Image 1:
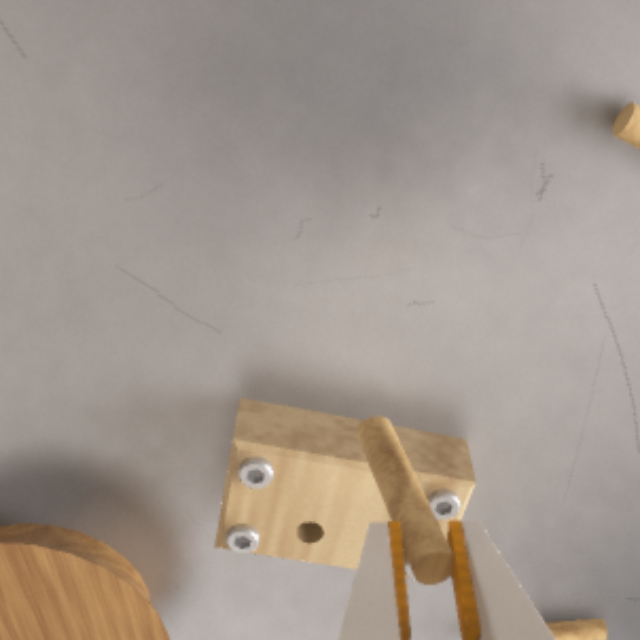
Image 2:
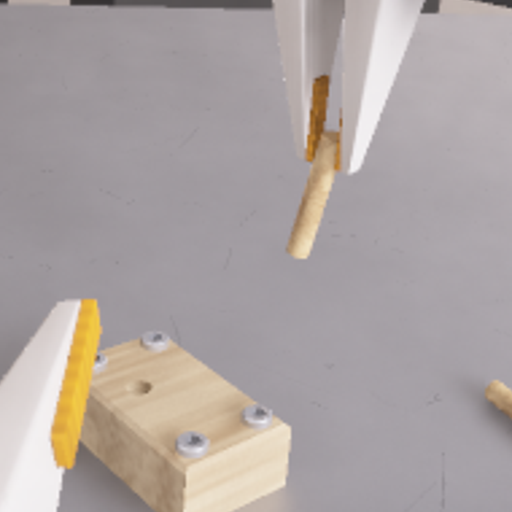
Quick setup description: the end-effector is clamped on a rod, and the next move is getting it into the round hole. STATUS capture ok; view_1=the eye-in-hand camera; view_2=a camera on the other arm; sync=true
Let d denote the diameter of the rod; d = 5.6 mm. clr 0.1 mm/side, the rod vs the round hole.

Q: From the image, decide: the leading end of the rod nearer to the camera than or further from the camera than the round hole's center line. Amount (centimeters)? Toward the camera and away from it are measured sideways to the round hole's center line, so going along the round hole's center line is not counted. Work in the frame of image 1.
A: 4.17 cm nearer

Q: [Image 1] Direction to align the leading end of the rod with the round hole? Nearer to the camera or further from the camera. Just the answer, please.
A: Further

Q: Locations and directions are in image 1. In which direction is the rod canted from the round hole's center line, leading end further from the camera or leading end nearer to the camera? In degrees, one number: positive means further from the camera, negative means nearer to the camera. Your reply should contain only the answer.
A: 0

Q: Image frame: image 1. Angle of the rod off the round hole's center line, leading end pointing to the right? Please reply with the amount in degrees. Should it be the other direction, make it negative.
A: -12

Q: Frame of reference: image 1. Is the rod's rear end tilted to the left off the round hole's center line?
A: No
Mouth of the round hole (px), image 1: [309, 532]
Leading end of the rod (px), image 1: [374, 431]
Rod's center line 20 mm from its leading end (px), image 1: [409, 510]
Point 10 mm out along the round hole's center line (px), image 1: [308, 565]
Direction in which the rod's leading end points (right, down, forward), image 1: [-0.22, -0.59, 0.78]
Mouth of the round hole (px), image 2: [138, 387]
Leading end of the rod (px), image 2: [297, 251]
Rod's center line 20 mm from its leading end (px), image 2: [320, 180]
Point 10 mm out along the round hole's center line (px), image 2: [140, 349]
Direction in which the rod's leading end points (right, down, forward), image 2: [-0.26, 0.82, 0.50]
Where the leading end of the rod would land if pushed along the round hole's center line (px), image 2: [288, 338]
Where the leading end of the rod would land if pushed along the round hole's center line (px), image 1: [369, 355]
